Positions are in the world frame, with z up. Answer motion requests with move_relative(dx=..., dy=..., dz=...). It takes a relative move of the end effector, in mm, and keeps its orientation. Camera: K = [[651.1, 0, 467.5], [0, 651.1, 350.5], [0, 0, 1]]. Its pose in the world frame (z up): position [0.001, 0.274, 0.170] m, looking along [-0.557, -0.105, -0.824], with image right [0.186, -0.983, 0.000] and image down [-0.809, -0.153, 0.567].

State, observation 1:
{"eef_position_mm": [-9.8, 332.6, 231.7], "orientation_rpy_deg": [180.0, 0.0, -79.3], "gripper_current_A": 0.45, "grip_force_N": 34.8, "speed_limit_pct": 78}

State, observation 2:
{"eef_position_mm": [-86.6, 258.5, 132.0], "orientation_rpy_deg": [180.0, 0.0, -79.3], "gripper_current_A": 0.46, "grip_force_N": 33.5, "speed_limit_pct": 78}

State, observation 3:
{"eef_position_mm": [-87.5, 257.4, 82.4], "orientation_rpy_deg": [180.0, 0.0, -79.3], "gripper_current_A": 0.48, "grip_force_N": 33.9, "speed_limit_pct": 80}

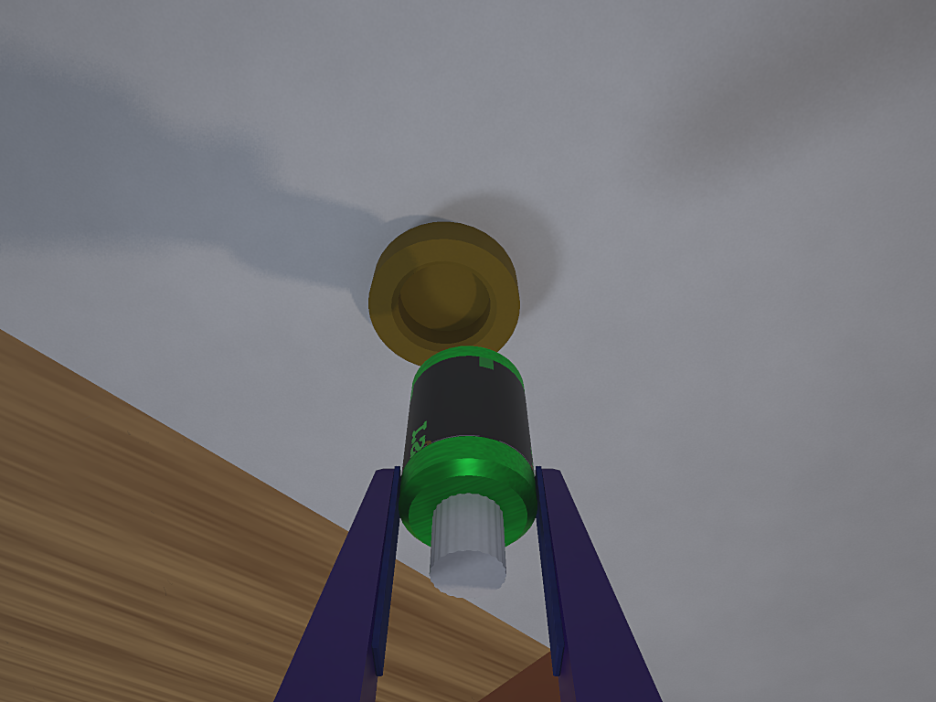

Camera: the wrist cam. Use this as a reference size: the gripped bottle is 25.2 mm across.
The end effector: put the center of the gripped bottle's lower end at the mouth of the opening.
move_relative(dx=-5.4, dy=5.8, dz=-41.4)

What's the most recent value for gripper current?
0.48 A

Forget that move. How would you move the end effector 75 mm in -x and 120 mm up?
move_relative(dx=-75.0, dy=0.0, dz=120.0)
